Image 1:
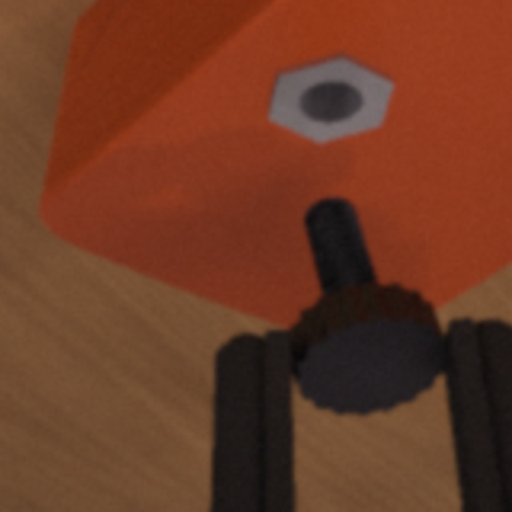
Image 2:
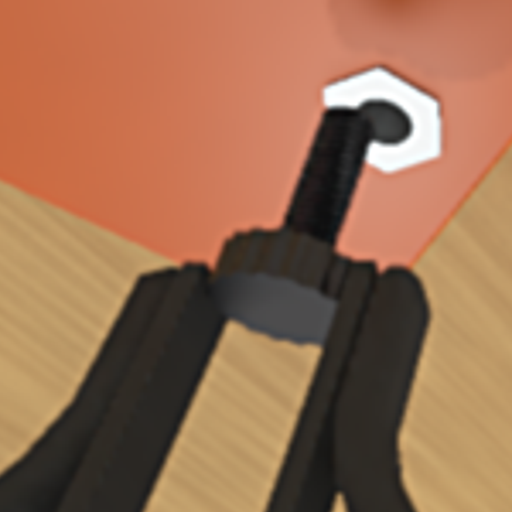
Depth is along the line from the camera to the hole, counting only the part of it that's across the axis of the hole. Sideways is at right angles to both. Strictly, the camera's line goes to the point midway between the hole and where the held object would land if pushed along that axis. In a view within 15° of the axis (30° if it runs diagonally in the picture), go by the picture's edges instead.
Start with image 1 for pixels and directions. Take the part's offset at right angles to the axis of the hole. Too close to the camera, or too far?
Too far.
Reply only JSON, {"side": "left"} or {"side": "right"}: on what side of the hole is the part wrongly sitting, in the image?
{"side": "left"}
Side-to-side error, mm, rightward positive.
-1 mm
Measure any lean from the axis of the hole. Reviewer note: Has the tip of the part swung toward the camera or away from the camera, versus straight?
The tip has swung 14° away from the camera.
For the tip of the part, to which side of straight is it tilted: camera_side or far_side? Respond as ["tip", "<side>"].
["tip", "far_side"]
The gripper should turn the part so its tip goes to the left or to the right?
So the tip goes to the right.
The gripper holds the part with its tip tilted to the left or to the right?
The tip is tilted to the left.
